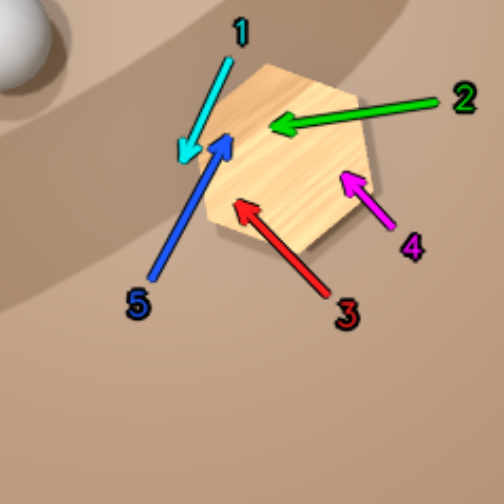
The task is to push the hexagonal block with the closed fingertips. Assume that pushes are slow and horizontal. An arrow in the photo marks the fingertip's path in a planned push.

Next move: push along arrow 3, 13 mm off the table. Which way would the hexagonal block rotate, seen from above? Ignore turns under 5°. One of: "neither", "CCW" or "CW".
CW
